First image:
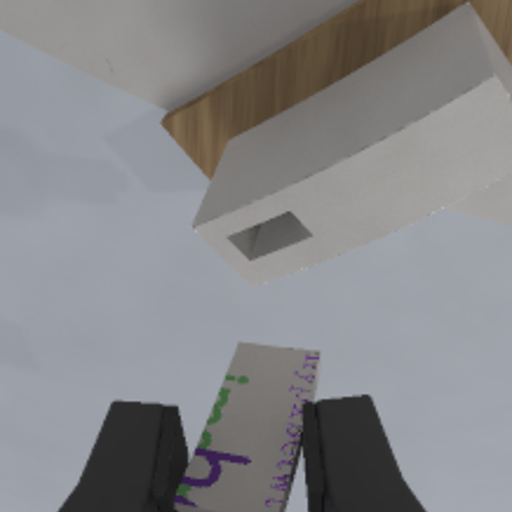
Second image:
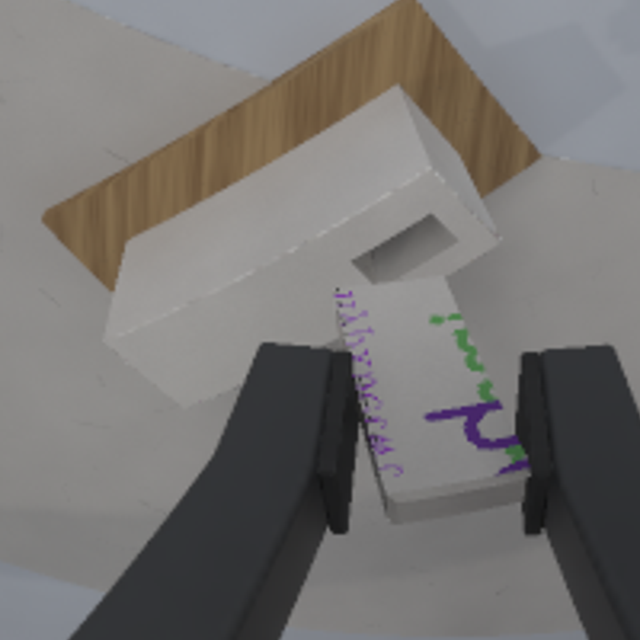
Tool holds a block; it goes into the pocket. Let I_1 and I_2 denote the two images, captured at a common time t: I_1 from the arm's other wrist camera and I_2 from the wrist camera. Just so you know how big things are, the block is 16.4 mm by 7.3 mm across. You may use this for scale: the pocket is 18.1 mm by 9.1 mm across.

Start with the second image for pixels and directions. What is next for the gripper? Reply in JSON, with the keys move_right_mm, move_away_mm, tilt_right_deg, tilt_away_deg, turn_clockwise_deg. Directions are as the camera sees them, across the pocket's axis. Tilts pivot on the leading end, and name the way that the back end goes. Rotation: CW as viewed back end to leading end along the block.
{"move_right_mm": 4.6, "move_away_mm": 11.6, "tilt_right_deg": -2, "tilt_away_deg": -4, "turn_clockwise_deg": -33}
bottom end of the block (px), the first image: [280, 354]
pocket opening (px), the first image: [269, 237]
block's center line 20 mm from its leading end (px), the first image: [257, 429]
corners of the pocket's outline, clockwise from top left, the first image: [226, 236], [290, 210], [313, 235], [249, 260]
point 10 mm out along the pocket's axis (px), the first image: [260, 267]
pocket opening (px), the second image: [404, 252]
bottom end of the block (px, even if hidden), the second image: [388, 295]
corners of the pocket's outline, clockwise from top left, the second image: [349, 261], [431, 212], [459, 241], [379, 289]
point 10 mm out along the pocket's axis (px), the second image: [414, 282]
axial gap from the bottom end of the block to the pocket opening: 26.0 mm
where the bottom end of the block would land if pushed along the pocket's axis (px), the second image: [366, 210]
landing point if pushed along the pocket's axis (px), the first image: [299, 270]
